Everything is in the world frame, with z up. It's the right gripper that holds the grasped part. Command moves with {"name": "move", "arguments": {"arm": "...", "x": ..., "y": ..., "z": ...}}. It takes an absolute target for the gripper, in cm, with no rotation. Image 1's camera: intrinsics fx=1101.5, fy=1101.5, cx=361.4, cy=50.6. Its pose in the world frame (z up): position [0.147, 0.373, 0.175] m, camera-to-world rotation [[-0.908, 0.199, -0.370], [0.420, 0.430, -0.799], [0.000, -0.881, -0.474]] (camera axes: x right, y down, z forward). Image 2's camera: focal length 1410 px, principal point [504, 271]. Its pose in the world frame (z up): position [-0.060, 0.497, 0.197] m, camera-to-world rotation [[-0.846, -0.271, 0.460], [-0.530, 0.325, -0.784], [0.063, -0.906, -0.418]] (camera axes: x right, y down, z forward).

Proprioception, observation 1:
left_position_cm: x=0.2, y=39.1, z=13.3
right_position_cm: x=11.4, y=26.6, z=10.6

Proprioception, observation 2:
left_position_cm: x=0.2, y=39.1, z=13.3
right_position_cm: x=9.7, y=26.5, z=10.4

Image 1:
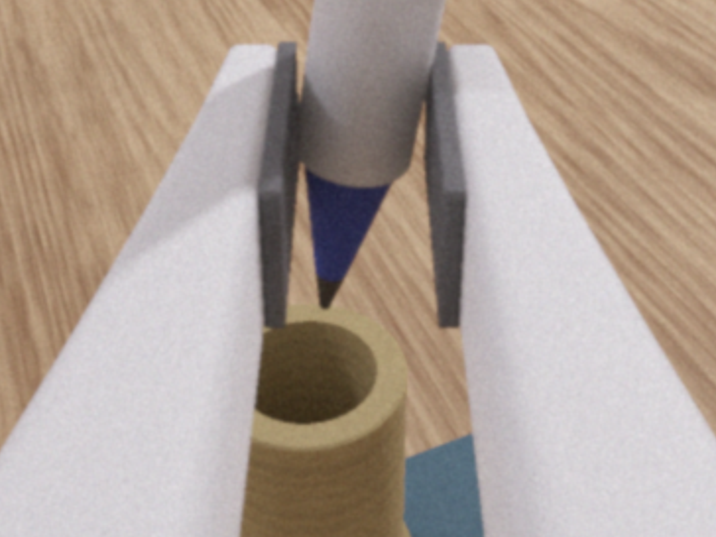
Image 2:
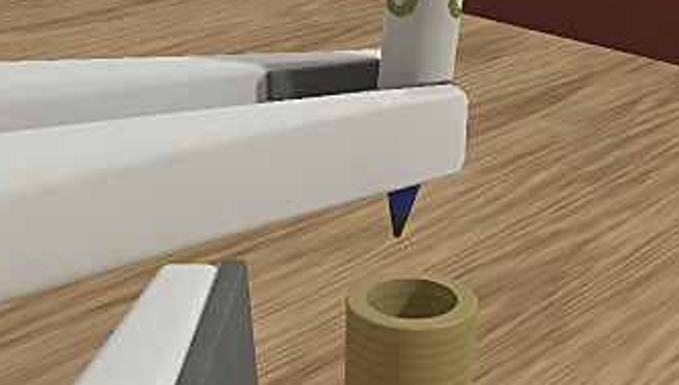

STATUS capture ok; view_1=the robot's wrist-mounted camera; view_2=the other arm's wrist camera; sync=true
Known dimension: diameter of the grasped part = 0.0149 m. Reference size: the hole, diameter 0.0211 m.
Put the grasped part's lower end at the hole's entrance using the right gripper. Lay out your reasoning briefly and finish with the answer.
Now at x=9.7, y=26.5, z=10.4
Move by x=0.0, y=-0.7, z=-1.8
x: 9.7 + 0.0 = 9.7
y: 26.5 - 0.7 = 25.8
z: 10.4 - 1.8 = 8.6
Answer: {"name": "move", "arguments": {"arm": "right", "x": 9.7, "y": 25.8, "z": 8.6}}
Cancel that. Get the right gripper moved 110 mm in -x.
{"name": "move", "arguments": {"arm": "right", "x": -1.3, "y": 26.5, "z": 10.4}}
